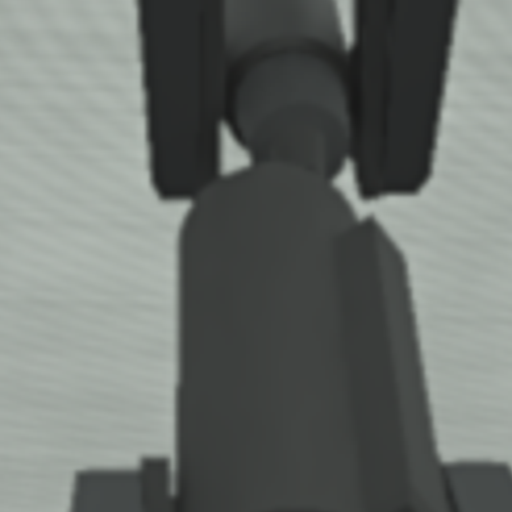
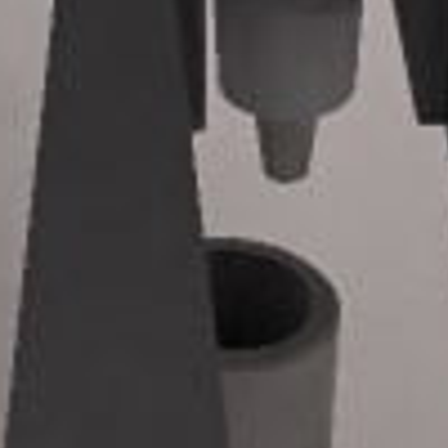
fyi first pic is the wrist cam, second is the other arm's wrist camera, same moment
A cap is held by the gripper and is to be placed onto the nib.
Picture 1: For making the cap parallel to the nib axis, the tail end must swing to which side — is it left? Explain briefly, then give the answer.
Leading end at [269, 247]
30 mm back along its center line: [285, 494]
If it were straight, that would be at [312, 508]
The difference has a component of 23.4 px left
At about 20.5 px/mm, that's 23.4 / 20.5 = 1.1 mm
Its tail end leans asin(1.1 / 30) = 2° that way, so its leading end points right
=> no

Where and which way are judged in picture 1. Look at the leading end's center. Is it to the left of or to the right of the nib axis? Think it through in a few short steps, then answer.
Leading end at [269, 247], nib at [305, 182]
Gap along the axis ≈ 7.7 mm
Pushed straight on, it lands at [260, 192]
Its miss has a component of 45.8 px left
Scale that way ≈ 16.75 px/mm
Offset = 45.8 / 16.75 = 2.7 mm
=> left

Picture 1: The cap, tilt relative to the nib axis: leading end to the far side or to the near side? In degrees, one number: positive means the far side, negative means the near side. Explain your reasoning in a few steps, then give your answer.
Leading end at [269, 247]
30 mm back along its center line: [285, 494]
If it were straight, that would be at [312, 508]
The difference has a component of 18.3 px to the near side
At about 17.53 px/mm, that's 18.3 / 17.53 = 1.0 mm
Its tail end leans asin(1.0 / 30) = 2° that way, so its leading end points to the far side
=> 2
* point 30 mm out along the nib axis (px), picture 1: [352, 421]
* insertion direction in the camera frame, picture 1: [0.02, -0.52, 0.86]
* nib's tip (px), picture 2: [286, 170]
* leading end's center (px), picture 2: [227, 298]
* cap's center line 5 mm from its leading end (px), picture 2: [223, 383]
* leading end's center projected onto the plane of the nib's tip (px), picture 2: [227, 164]
